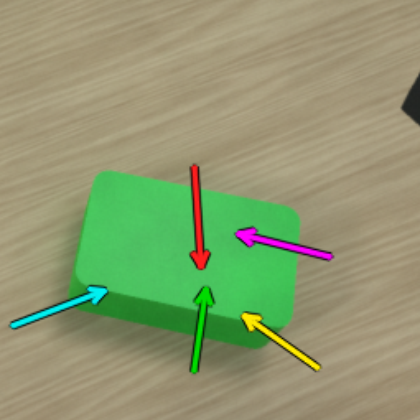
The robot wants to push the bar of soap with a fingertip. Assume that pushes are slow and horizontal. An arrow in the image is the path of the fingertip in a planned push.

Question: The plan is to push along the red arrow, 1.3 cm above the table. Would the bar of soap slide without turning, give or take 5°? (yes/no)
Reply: no
